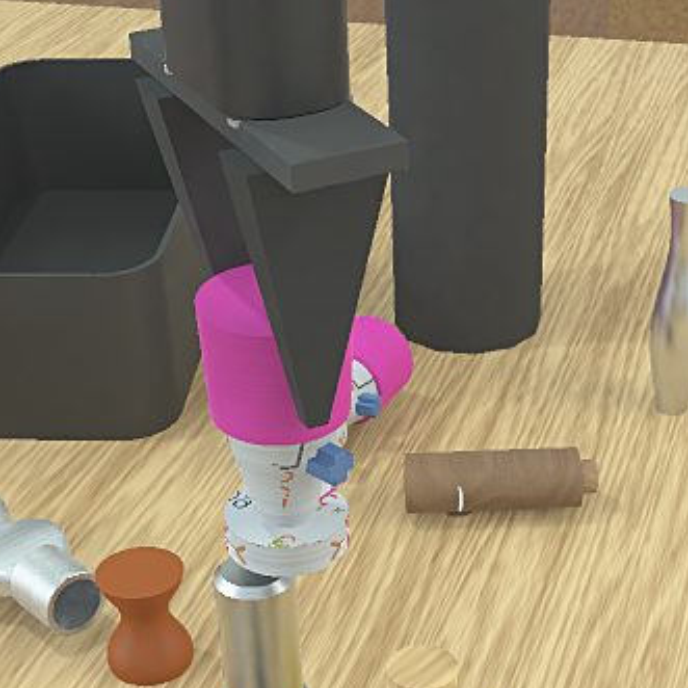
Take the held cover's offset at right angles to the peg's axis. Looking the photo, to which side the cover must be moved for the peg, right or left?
Left
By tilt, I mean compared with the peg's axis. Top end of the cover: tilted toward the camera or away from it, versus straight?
Toward
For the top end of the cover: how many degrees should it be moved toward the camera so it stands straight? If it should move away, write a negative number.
-2°
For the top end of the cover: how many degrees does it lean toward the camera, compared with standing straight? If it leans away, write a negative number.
+2°
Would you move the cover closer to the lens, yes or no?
Yes
